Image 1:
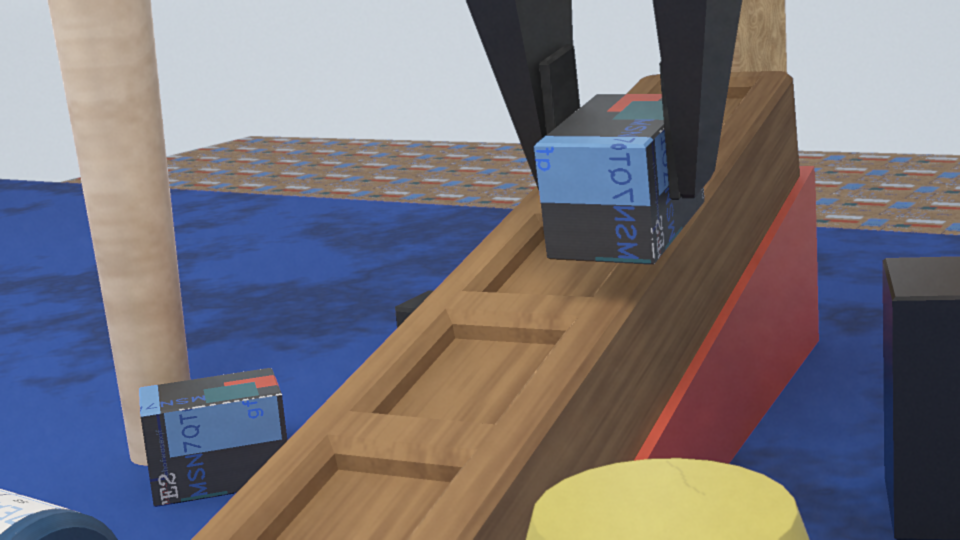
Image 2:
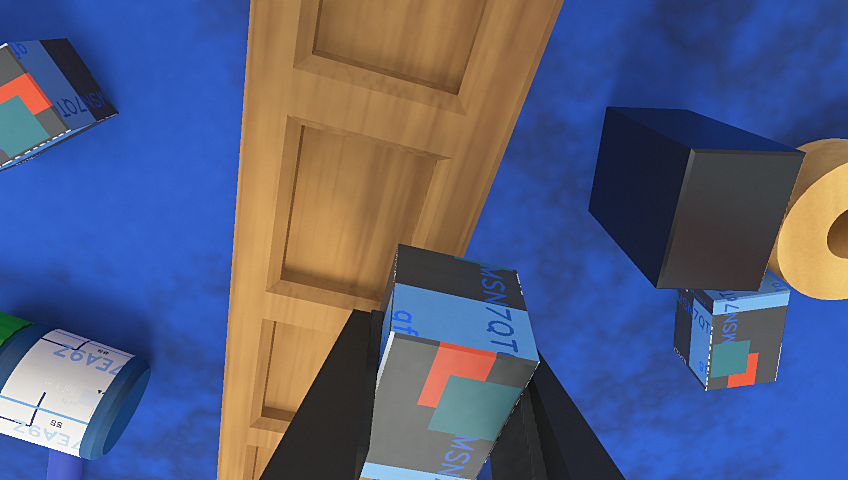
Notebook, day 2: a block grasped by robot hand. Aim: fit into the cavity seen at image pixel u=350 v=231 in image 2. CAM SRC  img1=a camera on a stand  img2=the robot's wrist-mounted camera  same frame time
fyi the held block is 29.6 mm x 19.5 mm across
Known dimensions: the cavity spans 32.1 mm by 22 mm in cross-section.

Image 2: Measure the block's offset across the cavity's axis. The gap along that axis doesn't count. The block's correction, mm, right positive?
-16.3 mm

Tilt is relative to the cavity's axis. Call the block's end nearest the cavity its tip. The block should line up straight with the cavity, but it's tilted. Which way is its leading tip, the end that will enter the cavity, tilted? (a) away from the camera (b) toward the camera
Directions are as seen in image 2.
a

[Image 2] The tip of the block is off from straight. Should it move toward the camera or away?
toward

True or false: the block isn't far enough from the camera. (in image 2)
False

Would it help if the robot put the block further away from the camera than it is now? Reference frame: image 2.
No
